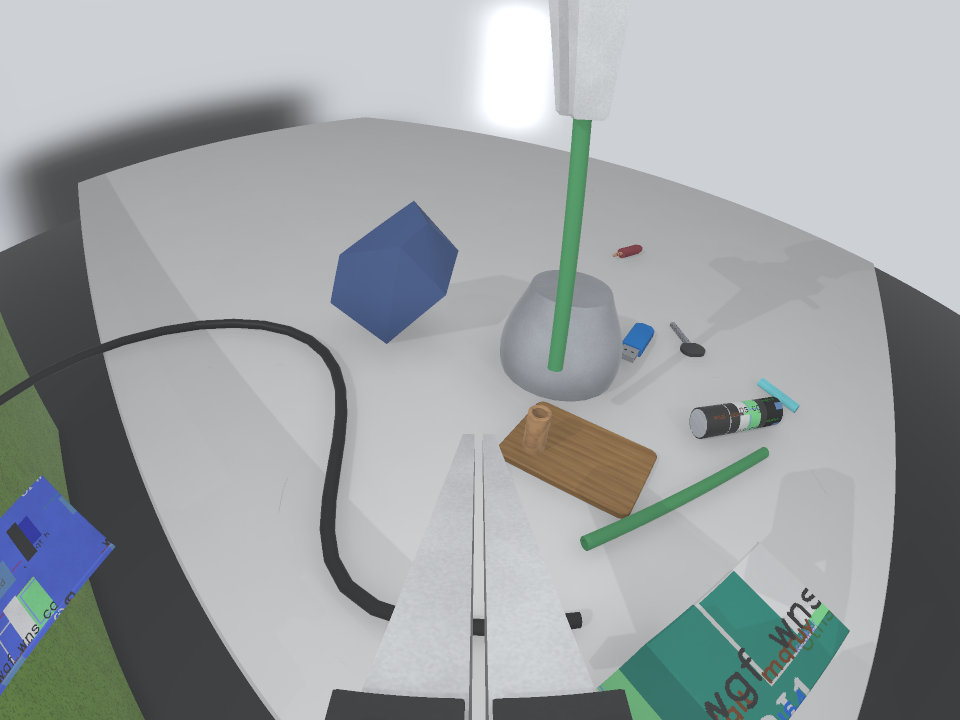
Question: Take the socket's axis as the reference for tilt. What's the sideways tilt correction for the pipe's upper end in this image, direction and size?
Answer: Right, 2.8°
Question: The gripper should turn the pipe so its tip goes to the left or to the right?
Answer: So the tip goes to the left.
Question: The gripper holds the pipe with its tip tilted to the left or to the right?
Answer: The tip is tilted to the right.
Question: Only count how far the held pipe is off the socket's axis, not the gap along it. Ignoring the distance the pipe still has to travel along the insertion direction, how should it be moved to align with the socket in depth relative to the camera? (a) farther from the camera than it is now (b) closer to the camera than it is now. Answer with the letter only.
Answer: b
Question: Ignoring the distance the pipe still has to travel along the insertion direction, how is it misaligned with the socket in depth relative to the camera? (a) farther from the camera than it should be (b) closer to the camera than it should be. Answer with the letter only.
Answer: a
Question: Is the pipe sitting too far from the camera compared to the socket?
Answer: Yes
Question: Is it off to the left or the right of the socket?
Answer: right
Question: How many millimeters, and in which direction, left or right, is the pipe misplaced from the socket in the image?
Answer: 2.8 mm, right
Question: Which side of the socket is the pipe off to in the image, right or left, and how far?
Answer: Right, 2.8 mm
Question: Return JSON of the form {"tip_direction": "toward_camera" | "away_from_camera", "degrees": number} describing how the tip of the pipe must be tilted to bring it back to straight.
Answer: {"tip_direction": "away_from_camera", "degrees": 4.7}
